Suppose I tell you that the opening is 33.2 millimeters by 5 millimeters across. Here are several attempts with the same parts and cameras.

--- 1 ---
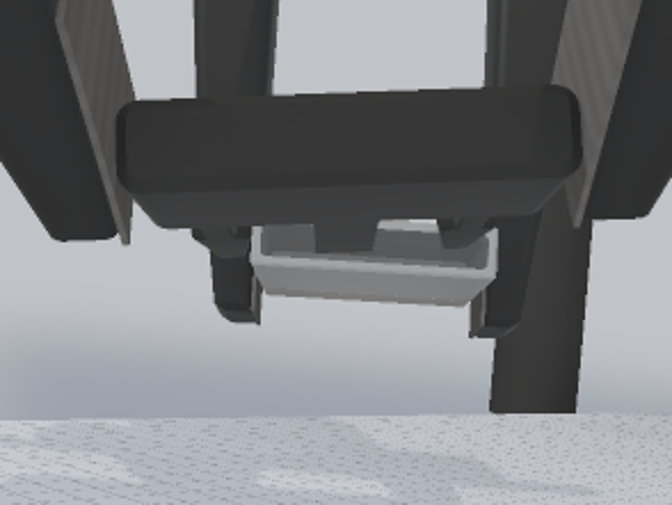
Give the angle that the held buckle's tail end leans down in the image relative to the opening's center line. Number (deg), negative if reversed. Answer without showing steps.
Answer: 0

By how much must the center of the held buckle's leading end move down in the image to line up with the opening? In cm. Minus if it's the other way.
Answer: -0.37

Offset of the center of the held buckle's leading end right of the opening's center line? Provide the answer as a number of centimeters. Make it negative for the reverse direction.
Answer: -0.50

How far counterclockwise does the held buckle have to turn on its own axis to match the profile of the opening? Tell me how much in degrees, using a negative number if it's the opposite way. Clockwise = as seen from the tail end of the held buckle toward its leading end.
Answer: -6

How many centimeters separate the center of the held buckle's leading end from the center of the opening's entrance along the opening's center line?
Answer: Unclear when looking along the axis: probably 2.50 to 4.20 cm. A look from the side would help.

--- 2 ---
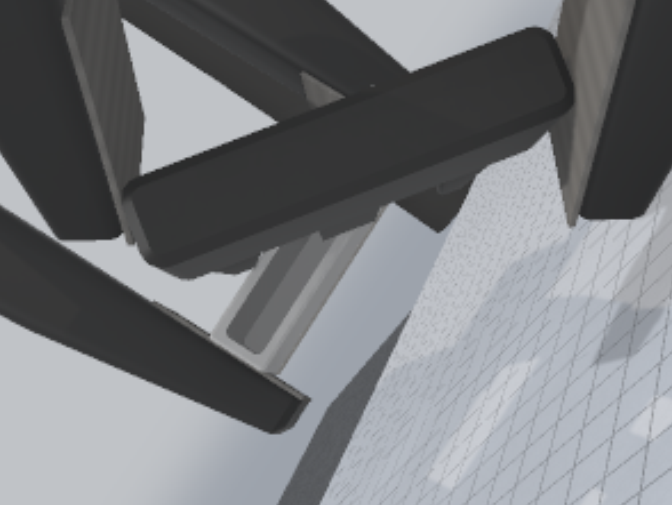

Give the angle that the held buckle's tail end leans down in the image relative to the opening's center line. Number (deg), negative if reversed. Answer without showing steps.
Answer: 2

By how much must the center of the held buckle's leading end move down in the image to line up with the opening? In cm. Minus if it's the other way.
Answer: 0.15

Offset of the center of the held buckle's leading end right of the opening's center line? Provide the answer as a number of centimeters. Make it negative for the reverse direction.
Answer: 0.28

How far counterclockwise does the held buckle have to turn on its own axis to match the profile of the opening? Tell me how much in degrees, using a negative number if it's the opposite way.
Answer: 36

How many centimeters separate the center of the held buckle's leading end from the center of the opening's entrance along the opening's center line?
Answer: Unclear when looking along the axis: probably 0.00 to 1.00 cm. A look from the side would help.

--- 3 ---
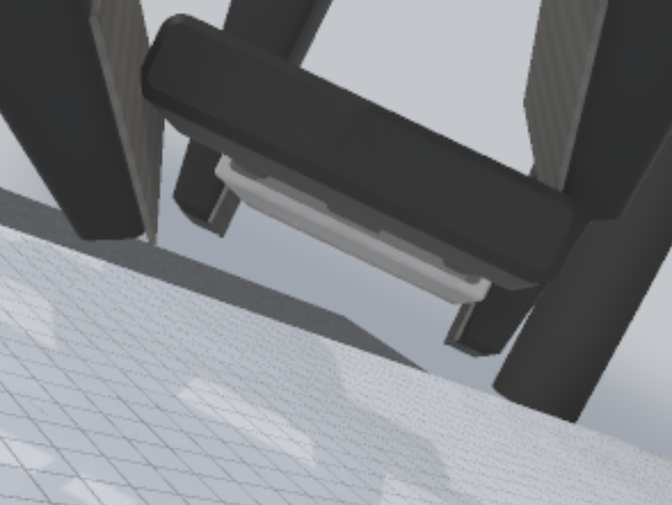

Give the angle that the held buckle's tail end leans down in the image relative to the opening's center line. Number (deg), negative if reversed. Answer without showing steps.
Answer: 0

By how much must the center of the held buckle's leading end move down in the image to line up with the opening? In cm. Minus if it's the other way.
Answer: 0.01

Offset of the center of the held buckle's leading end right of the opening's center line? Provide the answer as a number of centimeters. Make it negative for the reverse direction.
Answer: 0.01

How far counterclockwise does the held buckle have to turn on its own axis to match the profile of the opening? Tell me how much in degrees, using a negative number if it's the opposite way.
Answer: 0

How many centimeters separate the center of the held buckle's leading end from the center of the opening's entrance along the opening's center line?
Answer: Unclear when looking along the axis: probably 0.00 to 1.30 cm. A look from the side would help.

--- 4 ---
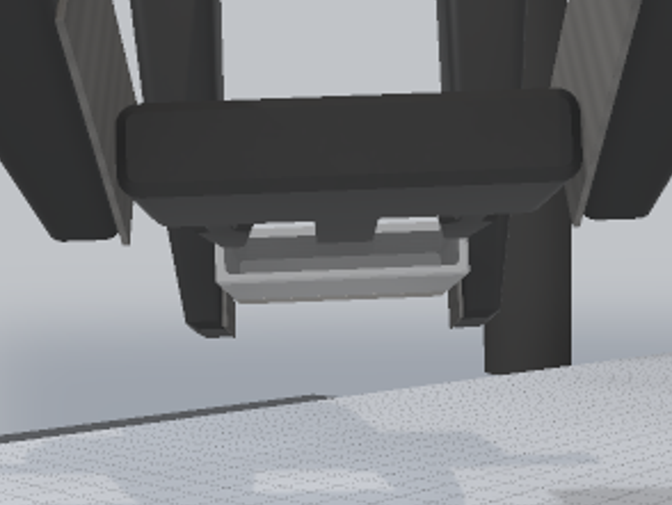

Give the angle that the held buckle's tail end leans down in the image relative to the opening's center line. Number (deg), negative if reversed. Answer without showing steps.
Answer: 0

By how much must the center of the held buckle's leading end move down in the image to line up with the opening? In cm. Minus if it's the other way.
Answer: 0.00

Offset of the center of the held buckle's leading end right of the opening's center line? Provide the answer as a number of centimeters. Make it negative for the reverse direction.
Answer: 0.00

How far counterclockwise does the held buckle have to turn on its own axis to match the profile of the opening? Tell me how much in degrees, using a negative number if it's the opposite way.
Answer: 0

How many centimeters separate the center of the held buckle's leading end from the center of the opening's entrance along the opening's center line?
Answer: Unclear when looking along the axis: probably 2.10 to 3.70 cm. A look from the side would help.

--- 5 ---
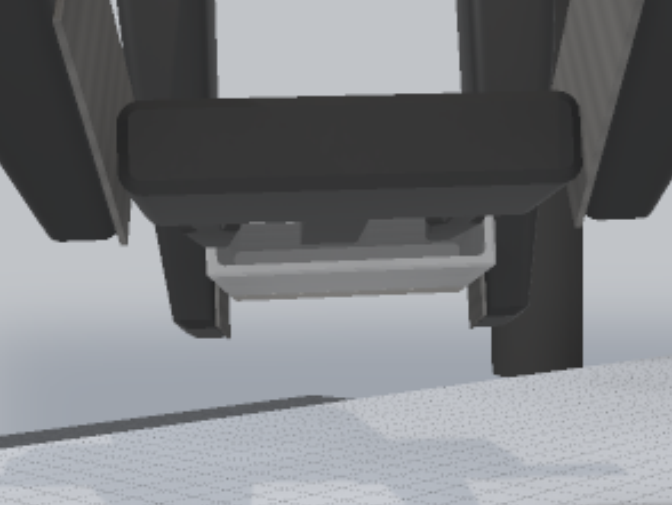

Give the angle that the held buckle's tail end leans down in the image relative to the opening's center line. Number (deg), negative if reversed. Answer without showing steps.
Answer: 0

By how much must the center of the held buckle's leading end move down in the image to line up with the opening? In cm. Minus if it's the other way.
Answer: 0.08

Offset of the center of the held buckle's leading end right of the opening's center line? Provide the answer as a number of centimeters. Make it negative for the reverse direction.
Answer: -0.28

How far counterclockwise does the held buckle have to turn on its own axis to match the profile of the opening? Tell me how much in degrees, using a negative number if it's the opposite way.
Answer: 0

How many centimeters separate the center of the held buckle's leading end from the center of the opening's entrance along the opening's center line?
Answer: Unclear when looking along the axis: probably 0.30 to 1.70 cm. A look from the side would help.
